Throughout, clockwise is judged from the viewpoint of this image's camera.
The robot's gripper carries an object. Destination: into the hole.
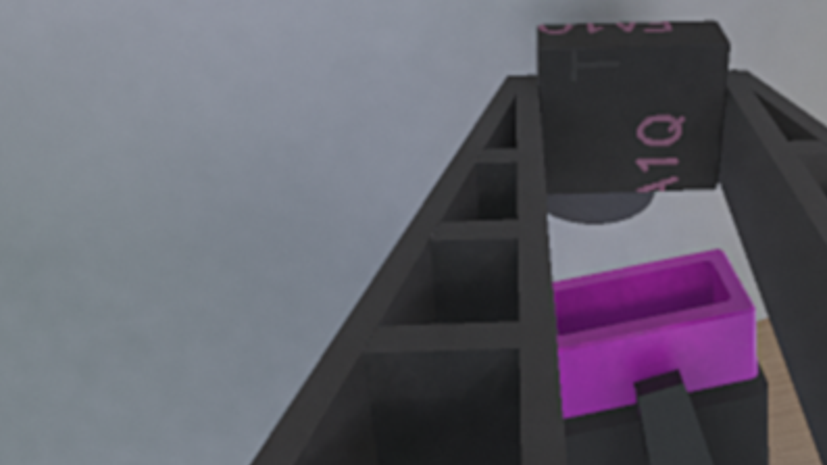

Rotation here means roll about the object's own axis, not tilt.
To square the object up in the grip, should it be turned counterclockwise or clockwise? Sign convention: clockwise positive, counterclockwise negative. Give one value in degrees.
0
